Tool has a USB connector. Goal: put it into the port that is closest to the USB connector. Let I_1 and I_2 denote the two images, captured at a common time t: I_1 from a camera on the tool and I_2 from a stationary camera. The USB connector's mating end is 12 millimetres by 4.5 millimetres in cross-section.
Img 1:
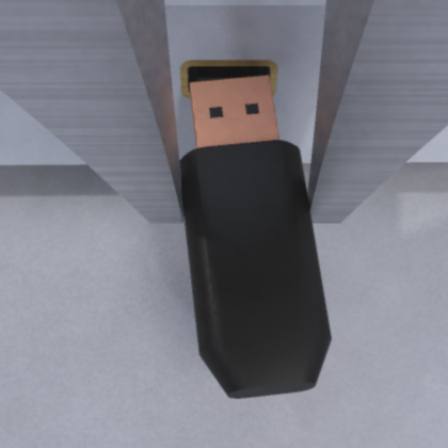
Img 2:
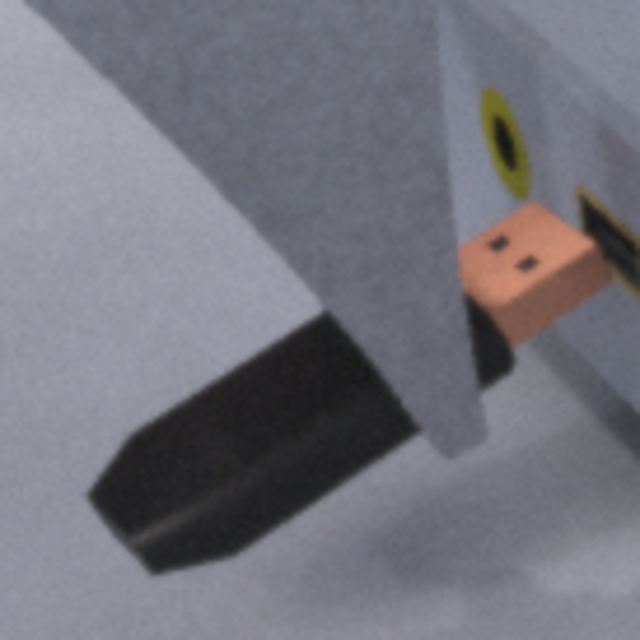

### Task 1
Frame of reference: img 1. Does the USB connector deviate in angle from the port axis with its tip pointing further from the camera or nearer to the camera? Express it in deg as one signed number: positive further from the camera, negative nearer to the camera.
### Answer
-15

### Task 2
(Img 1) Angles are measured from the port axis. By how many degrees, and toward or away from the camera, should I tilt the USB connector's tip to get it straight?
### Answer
15 degrees, away from the camera.

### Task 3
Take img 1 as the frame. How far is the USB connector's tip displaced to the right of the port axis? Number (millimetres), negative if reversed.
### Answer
+0.1

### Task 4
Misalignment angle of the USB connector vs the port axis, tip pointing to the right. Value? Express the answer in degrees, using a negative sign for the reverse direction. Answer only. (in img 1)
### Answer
-5

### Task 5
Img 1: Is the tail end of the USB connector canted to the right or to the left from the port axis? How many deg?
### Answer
5 degrees right

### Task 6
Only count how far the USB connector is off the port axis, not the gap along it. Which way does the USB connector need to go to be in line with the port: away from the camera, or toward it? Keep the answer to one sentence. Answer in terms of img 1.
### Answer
It needs to go away from the camera.
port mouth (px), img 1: (228,79)
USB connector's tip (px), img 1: (229,86)
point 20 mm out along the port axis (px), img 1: (232,173)
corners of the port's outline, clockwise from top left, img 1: (187,65), (270,65), (269,93), (188,93)
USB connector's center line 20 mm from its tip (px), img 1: (246,205)
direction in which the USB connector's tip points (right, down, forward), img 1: [-0.12, -0.94, 0.32]
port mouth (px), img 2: (612,243)
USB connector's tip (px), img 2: (574,239)
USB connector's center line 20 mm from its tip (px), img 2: (389,359)
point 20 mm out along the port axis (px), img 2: (404,305)
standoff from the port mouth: 3.6 mm
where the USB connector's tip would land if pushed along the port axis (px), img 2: (610,228)
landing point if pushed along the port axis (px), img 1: (229,71)

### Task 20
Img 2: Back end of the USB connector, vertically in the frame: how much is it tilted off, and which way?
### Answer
16°, down

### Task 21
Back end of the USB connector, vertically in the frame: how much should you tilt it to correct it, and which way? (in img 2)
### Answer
16°, up
